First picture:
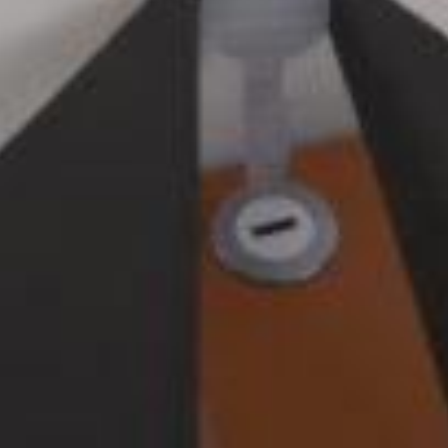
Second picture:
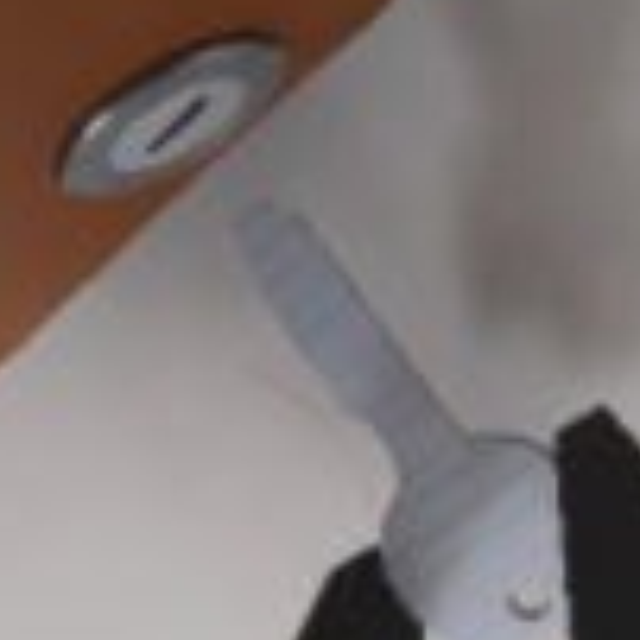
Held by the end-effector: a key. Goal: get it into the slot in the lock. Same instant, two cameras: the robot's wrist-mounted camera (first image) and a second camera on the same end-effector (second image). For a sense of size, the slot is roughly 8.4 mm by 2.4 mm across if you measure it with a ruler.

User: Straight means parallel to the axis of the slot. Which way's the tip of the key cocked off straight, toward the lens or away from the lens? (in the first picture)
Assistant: Toward
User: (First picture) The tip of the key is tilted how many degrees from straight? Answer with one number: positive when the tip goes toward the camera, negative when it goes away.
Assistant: +11.0°
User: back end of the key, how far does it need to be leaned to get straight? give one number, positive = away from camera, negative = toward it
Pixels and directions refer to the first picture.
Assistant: -11.0°
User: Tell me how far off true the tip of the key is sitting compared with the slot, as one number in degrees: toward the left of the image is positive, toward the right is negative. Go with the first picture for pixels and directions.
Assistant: -3.6°
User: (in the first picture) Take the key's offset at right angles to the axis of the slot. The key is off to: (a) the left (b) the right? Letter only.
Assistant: a
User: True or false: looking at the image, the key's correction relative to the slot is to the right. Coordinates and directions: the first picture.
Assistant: True
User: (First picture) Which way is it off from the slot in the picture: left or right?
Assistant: Left
